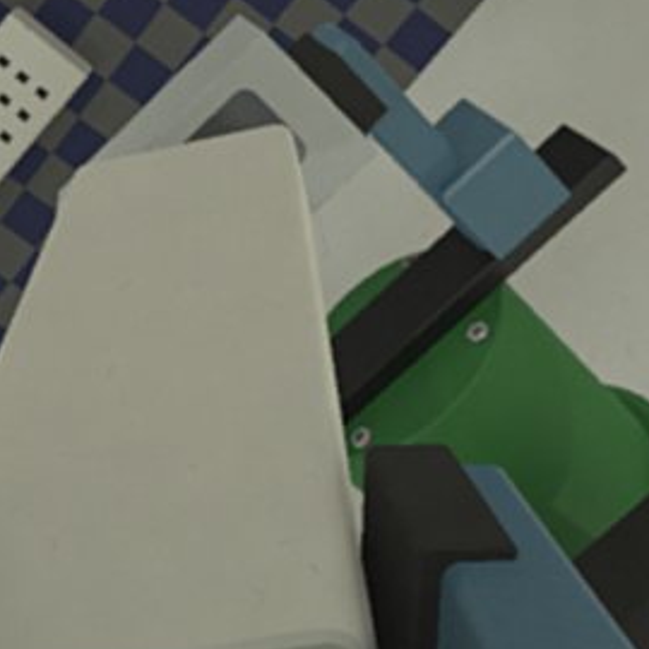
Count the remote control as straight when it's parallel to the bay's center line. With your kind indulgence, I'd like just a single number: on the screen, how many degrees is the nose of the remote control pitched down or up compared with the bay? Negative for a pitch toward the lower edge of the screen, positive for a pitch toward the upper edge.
+6°
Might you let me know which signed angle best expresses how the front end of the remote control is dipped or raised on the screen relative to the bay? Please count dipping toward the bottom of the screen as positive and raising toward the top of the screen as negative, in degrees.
-6°
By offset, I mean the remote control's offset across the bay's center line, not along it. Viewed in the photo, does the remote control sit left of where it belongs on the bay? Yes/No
Yes
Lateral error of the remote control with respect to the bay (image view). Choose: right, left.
Left
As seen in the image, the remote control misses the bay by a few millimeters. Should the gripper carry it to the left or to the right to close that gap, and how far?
To the right, 3.8 mm
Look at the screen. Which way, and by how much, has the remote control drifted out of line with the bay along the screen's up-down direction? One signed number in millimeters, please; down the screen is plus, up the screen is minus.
-3.6 mm
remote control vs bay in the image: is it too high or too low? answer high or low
high
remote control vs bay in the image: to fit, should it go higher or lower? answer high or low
low
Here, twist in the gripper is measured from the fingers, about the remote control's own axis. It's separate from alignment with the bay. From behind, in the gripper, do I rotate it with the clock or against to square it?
with
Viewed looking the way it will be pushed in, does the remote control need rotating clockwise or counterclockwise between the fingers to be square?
clockwise
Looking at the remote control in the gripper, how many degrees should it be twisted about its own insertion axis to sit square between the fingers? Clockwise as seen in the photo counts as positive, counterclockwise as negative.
14°
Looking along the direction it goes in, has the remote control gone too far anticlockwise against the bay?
No
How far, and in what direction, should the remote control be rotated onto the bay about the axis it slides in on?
31 degrees counterclockwise
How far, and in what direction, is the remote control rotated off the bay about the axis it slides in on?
31 degrees clockwise
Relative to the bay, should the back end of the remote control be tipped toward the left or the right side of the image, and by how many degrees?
Toward the right side, 7 degrees
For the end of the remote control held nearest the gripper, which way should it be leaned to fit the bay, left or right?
right
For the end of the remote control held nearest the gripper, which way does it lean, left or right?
left
